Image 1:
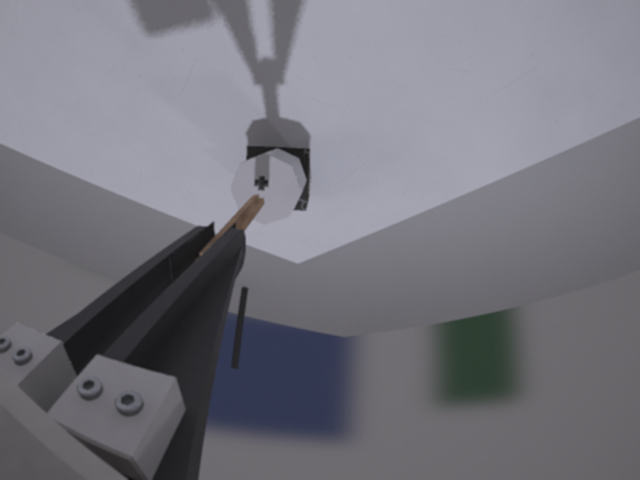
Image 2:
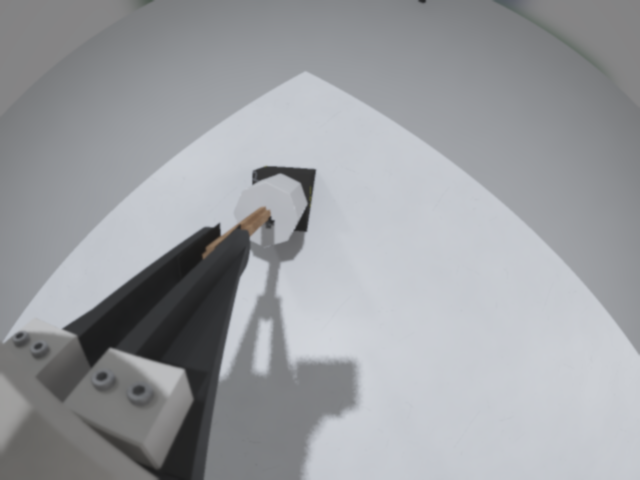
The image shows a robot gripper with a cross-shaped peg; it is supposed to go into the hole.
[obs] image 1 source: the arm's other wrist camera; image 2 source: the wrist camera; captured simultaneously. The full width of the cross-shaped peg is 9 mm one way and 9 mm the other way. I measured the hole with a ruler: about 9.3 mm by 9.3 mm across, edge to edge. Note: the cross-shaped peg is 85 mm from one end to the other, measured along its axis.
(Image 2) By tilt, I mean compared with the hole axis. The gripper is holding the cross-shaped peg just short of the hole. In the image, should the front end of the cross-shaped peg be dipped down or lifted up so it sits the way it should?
up
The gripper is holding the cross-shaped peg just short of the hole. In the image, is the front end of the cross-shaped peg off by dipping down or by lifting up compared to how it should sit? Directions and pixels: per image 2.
down
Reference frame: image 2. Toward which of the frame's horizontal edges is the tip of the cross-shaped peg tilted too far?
Toward the bottom edge
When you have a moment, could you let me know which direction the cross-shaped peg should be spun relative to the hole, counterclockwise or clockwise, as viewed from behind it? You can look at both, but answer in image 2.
Clockwise
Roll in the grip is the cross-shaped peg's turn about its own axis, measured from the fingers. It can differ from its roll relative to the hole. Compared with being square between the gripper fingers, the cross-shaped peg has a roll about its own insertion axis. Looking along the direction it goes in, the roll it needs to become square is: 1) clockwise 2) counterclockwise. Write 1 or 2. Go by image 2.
1
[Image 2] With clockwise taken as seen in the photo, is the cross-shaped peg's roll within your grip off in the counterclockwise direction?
Yes
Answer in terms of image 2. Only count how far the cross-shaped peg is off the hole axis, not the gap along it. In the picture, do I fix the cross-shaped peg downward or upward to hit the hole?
Fix it downward in the picture.
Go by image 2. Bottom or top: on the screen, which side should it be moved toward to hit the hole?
bottom
